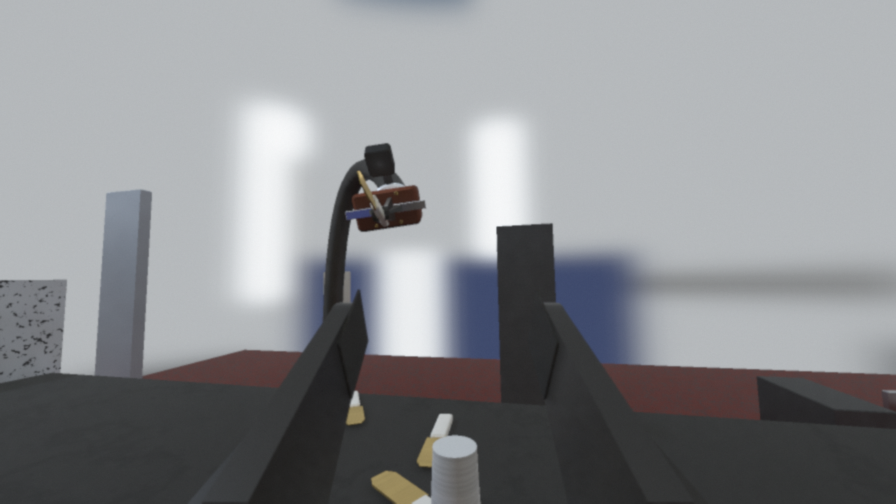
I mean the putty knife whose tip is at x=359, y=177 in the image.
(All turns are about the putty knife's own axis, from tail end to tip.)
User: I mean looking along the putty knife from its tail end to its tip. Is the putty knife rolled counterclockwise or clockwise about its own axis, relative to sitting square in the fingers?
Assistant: Clockwise
